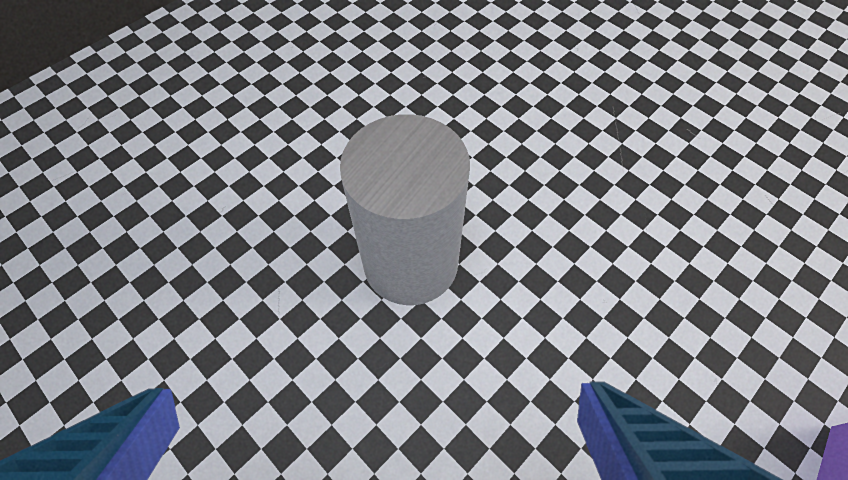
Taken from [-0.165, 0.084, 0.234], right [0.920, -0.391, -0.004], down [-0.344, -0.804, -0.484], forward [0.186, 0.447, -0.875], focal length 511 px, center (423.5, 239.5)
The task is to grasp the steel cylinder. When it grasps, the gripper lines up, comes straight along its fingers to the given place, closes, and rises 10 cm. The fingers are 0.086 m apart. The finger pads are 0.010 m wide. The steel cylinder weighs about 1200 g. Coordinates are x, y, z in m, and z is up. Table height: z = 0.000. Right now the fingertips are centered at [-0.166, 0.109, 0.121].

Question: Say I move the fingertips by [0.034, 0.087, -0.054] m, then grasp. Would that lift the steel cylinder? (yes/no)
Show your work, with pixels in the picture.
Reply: Open fingertips: [282, 190] and [500, 187]
Their height above the table: 0.068 m
Way in: clear.
The fingers overlap it by 0.026 m from their tips.
Width at the pads: 0.048 m
Once gripped, the pads press on it head-on.
Weight: about 1200 g
Center of mass: [408, 219]
The pads can hold that.
Answer: yes
